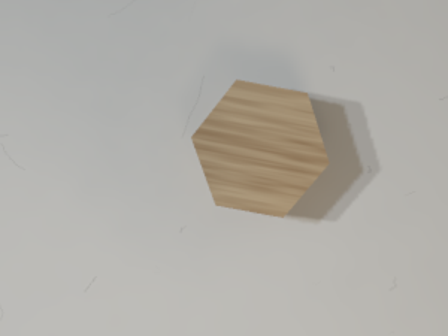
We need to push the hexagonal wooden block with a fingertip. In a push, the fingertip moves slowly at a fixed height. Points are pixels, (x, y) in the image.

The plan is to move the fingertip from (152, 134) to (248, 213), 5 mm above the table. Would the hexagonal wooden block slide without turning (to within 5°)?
No
